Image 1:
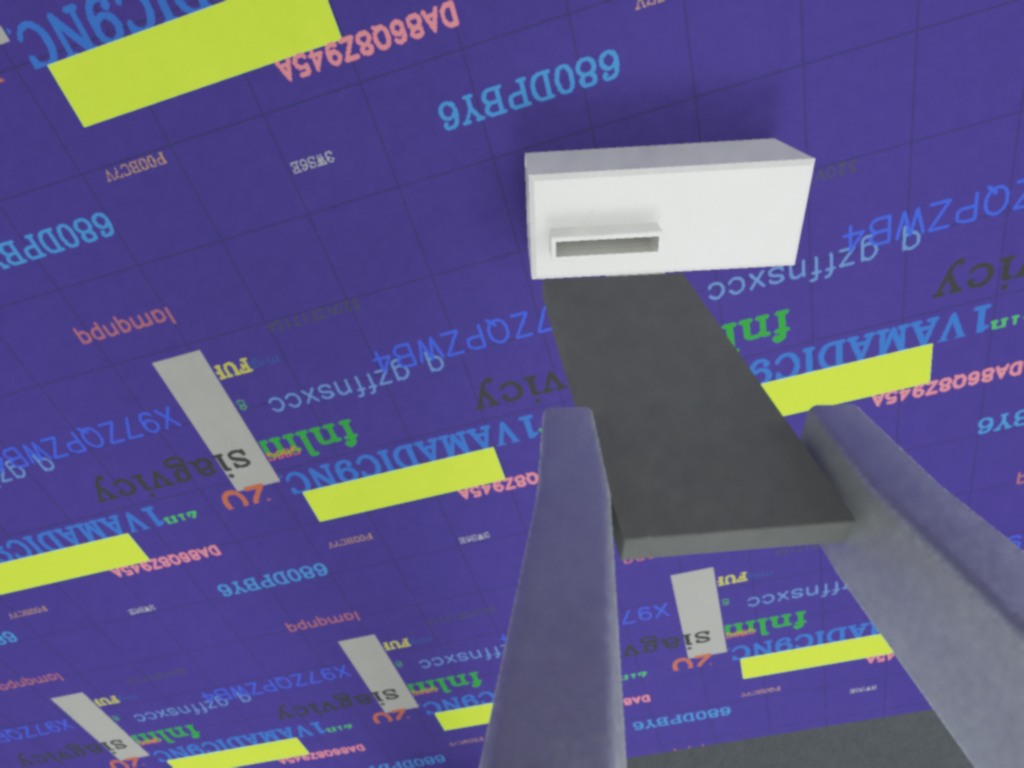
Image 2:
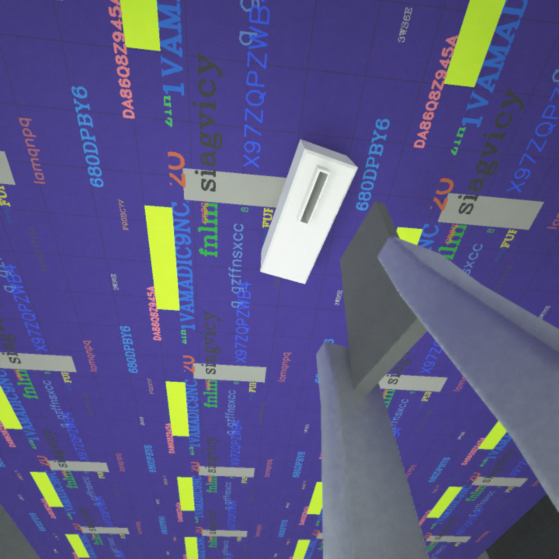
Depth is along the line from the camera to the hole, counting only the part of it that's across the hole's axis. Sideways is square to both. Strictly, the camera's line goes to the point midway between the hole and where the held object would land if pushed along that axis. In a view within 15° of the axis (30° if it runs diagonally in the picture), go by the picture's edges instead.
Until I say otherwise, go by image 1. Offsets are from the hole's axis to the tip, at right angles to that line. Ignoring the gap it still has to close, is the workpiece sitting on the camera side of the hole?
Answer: Yes

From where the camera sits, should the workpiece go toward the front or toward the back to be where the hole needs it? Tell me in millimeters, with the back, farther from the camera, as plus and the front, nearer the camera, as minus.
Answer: +14.8 mm

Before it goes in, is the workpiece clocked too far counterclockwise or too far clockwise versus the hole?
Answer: clockwise

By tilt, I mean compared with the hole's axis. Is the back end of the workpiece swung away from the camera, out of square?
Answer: Yes

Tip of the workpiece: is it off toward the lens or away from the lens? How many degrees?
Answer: Toward the lens, 7°

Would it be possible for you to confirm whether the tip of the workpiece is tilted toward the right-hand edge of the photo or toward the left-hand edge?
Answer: It is tilted toward the left-hand edge.

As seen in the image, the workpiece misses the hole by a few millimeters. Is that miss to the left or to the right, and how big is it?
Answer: To the left, 2.7 mm
